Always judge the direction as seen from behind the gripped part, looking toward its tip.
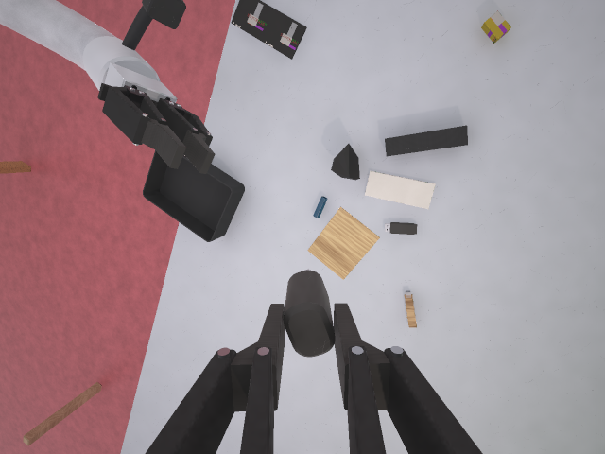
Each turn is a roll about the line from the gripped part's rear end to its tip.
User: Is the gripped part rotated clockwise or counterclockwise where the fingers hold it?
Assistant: counterclockwise
